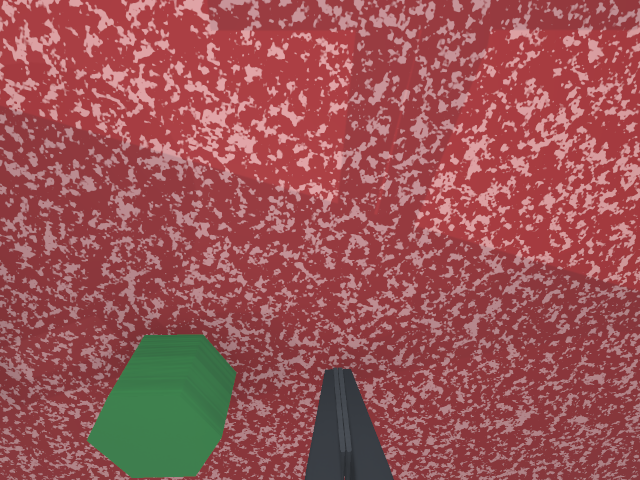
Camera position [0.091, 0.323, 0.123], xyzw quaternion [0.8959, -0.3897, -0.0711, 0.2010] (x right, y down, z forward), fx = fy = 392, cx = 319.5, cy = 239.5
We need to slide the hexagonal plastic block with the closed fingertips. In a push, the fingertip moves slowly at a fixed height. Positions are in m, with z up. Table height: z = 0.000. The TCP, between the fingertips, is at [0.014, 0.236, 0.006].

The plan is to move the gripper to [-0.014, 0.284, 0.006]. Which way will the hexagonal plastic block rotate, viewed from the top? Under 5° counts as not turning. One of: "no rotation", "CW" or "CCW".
CCW
